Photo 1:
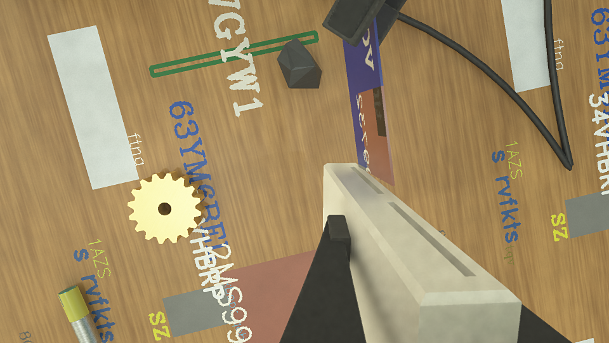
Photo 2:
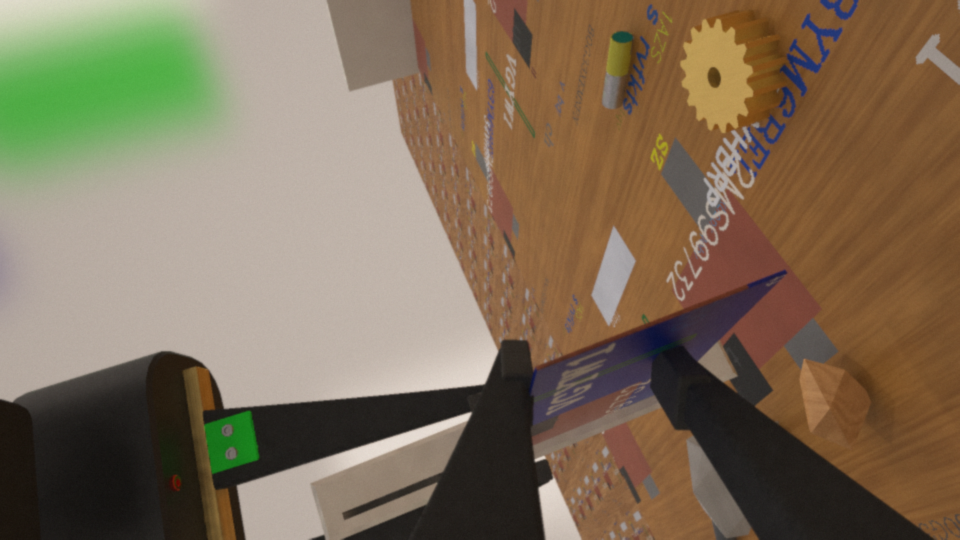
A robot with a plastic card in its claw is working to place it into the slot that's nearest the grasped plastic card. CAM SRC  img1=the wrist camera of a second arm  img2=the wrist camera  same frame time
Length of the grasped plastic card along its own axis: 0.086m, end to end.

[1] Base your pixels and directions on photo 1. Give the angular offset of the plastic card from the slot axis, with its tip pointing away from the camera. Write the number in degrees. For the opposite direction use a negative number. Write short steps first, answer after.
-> If it were straight, the plastic card would be seen about 79° from end-on
It's seen about 80° from end-on
Its tail end leans 80 - 79 = 1° away from the camera, so its tip points toward the camera
Final answer: -1
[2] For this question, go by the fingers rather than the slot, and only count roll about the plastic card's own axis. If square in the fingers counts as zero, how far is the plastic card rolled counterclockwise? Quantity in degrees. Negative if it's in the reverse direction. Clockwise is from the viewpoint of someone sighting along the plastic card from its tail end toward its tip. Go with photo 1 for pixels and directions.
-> 22
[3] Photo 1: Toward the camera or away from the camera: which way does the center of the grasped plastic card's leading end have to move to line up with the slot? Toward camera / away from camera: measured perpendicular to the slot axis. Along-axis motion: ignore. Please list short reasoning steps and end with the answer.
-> Photo 1: tip at (373, 175), slot at (364, 178)
Photo 2: tip at (592, 419), slot at (619, 403)
Let g be the gap along the axis, d the offset away from photo 1's camera, and s the offset to the right in photo 1
s ≈ 4.0 mm
In photo 1 it looks 1.4 mm out along the axis: 0.98 g + 0.21 d = 1.4
In photo 2 it looks -9.8 mm out along the axis: 0.23 g + 0.94 d - 0.26 s = -9.8
Solving: g = 3.6 mm, d = -10.2 mm
Final answer: Away
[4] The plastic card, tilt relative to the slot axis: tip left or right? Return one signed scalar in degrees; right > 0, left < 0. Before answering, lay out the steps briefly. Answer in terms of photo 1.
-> Tip at (373, 175)
50 mm back along its center line: (358, 51)
If it were straight, that would be at (378, 49)
The difference has a component of 19.6 px left
At about 2.58 px/mm, that's 19.6 / 2.58 = 7.6 mm
Its tail end leans asin(7.6 / 50) = 9° that way, so its tip points right
Final answer: 9
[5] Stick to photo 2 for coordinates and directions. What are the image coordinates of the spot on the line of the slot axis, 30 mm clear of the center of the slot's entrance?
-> (642, 393)
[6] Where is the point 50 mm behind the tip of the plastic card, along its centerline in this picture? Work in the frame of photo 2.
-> (626, 373)
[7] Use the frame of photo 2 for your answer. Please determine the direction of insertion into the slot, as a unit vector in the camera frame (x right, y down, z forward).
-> [0.01, 0.31, 0.95]
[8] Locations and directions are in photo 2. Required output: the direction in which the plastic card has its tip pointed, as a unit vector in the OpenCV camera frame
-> [0.01, 0.45, 0.89]
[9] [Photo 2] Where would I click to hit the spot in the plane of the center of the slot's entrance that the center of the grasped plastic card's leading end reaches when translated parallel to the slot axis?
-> (590, 420)
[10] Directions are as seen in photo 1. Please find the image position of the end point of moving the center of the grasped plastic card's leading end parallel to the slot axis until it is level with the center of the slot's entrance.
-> (373, 183)
